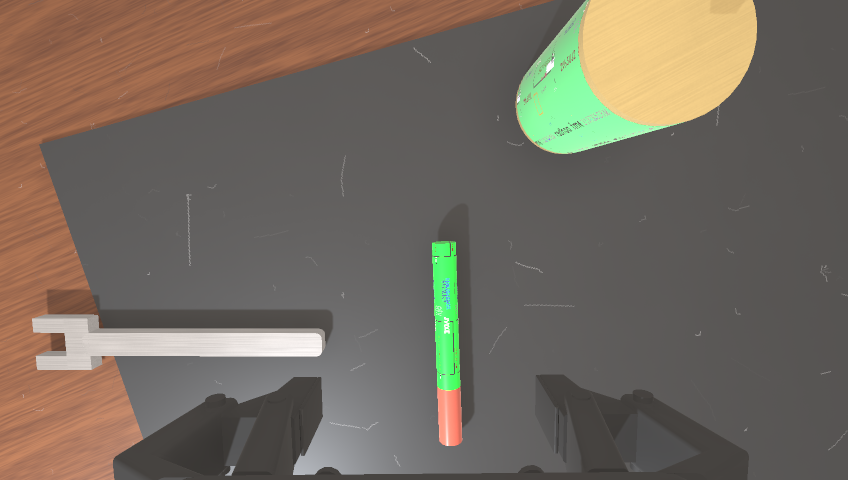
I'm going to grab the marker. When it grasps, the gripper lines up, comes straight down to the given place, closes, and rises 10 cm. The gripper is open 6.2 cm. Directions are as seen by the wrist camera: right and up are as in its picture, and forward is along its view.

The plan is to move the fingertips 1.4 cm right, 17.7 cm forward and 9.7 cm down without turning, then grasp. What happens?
It's held firmly, and lifts cleanly.

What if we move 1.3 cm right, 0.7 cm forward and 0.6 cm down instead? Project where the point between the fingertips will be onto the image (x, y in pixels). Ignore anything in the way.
(469, 407)

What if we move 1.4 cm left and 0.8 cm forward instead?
(381, 386)

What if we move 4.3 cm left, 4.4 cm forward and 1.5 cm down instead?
(318, 391)

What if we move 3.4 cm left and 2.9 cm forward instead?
(333, 366)

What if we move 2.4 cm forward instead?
(427, 370)

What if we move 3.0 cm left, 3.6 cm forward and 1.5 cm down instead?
(347, 401)

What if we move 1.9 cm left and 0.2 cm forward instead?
(365, 393)

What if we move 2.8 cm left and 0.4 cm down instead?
(333, 411)
